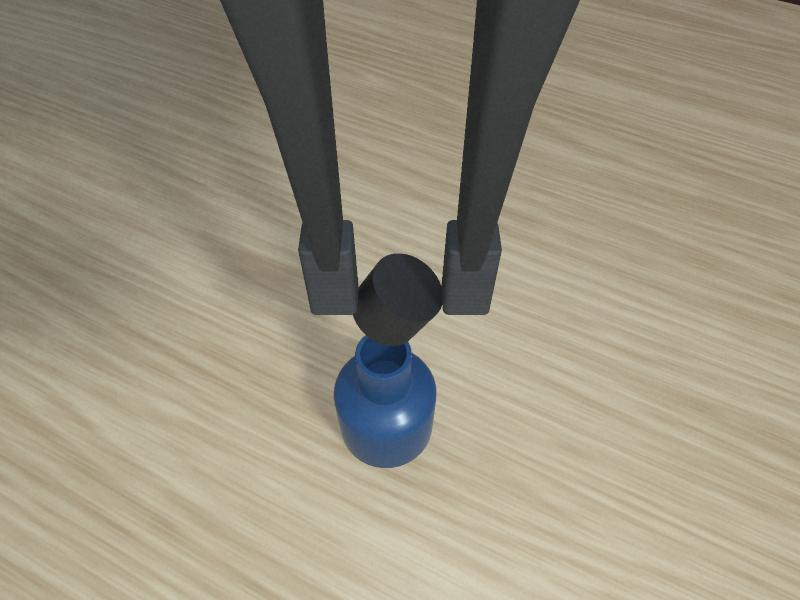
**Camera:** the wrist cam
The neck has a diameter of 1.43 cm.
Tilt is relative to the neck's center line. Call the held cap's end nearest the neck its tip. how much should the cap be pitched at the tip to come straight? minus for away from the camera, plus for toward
+3°
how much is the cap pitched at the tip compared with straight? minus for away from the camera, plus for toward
-3°
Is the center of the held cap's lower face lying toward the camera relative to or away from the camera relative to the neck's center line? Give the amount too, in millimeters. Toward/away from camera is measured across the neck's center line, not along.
away, 4.8 mm
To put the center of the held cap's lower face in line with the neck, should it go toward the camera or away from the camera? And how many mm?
toward, 4.8 mm
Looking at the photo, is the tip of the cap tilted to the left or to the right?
To the left.
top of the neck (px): [383, 353]
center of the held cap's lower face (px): [384, 313]
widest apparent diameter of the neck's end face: 57 px
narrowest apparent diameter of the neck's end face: 50 px
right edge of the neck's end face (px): [411, 352]
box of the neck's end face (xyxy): [355, 328, 411, 378]
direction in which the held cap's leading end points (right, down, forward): [-0.44, 0.47, 0.77]
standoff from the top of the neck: 11.3 mm
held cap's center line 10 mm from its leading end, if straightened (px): [384, 289]
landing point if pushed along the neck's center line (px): [385, 336]
